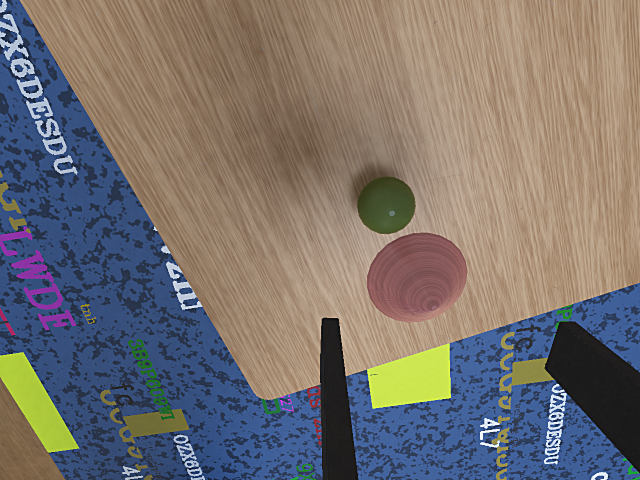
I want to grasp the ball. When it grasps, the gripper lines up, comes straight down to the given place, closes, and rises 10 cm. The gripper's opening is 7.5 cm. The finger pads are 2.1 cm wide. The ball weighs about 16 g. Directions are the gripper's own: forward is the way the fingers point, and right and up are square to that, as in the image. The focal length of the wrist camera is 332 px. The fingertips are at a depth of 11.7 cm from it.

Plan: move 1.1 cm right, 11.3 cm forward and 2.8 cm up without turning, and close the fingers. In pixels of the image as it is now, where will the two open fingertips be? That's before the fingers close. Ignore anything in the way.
(345, 192) and (461, 195)

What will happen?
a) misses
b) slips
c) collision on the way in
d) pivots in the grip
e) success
e
